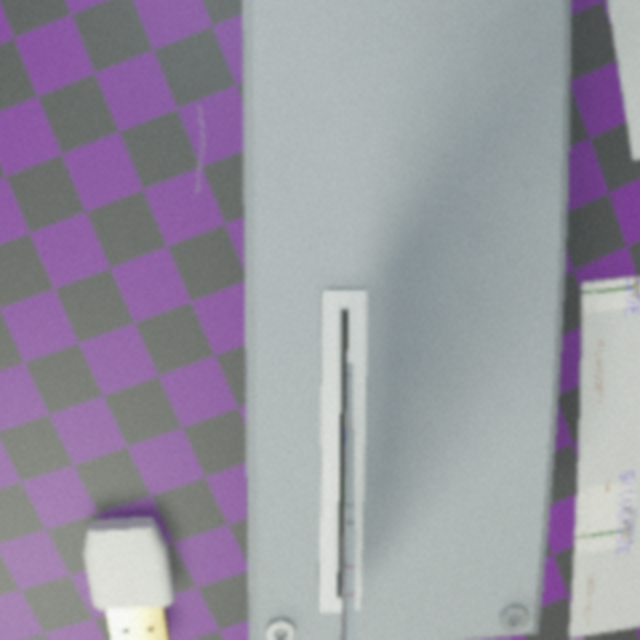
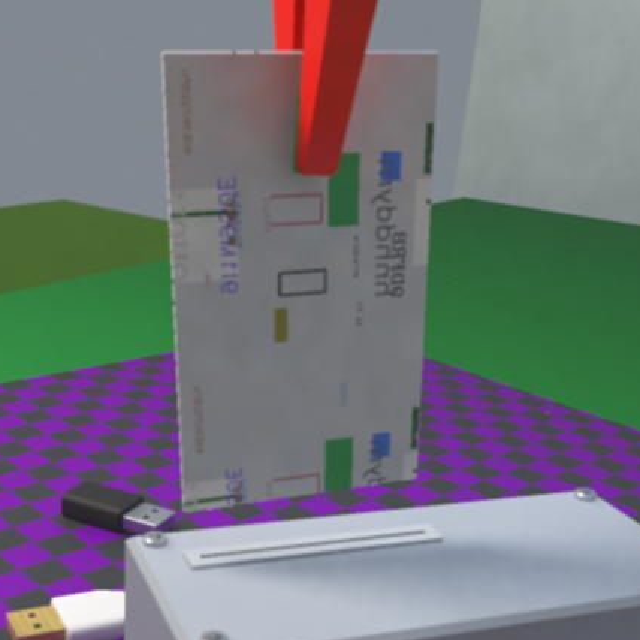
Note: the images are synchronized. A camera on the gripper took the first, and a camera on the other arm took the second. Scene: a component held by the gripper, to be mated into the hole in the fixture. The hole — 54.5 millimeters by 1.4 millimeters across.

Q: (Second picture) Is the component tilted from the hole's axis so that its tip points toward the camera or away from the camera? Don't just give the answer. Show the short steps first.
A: If it were straight, the component would be seen about 66° from end-on
It's seen about 69° from end-on
Its rear end leans 69 - 66 = 3° away from the camera, so its tip points toward the camera
So: Toward
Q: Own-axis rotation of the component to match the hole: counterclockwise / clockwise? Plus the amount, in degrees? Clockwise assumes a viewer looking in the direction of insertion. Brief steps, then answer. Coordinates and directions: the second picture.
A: Across its tip, its midline runs from (190, 511) to (409, 479)
Matched to the hole, that would run from (190, 511) to (409, 479)
So it's rolled about 0°
So: 0°
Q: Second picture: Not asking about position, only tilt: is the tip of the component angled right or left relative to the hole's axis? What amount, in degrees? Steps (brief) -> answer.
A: Tip at (304, 494)
50 mm back along its center line: (305, 255)
If it were straight, that would be at (327, 259)
The difference has a component of 22.7 px left
At about 5.15 px/mm, that's 22.7 / 5.15 = 4.4 mm
Its rear end leans asin(4.4 / 50) = 5° that way, so its tip points right
So: Right, 5°
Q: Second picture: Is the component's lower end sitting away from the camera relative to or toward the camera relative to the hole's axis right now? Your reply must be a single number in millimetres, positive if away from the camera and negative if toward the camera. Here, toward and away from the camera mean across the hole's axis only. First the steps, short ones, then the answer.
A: The second picture: tip at (304, 494), hole at (317, 543)
The first picture: tip at (346, 516), hole at (342, 461)
Let g be the gap along the axis, d the offset away from the second picture's camera, and s the offset to the right in the second picture
s ≈ -4.0 mm
In the second picture it looks 10.2 mm out along the axis: 0.89 g + 0.45 d = 10.2
In the first picture it looks -1.2 mm across the axis (right is positive): -0.8 d + 0.6 s = -1.2
Solving: g = 12.2 mm, d = -1.5 mm
So: -1.5
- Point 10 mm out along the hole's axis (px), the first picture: (348, 487)
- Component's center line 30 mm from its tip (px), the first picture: (346, 626)
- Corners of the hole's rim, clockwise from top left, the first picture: (340, 313), (349, 313), (344, 593), (336, 593)
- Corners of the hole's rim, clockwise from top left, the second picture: (203, 554), (420, 530), (423, 533), (205, 557)
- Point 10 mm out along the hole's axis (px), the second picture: (321, 503)
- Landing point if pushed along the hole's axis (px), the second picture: (299, 544)
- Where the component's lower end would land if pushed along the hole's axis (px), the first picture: (340, 483)
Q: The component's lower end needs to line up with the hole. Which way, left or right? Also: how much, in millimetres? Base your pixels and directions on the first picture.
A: Right, 1.2 mm
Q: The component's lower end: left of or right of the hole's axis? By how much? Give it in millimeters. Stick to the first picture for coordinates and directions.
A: Left, 1.2 mm
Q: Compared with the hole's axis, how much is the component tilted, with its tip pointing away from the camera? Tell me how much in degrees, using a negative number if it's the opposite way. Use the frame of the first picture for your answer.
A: -2
